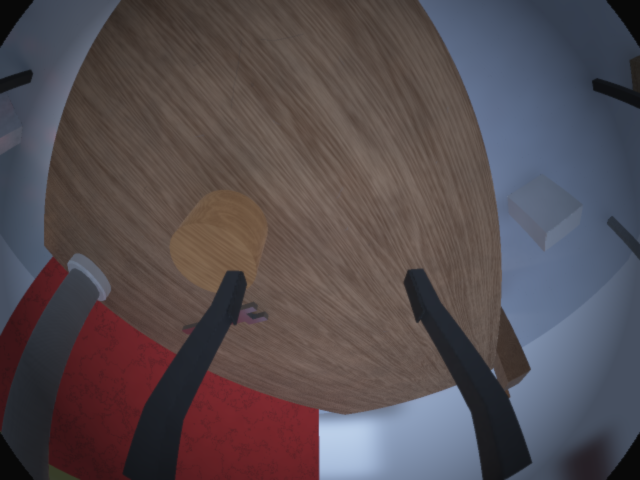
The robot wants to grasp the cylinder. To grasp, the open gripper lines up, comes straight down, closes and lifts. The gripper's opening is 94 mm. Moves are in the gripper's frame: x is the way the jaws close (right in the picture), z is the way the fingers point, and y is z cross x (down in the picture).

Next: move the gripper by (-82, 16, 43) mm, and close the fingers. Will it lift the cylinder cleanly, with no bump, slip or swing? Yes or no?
Yes
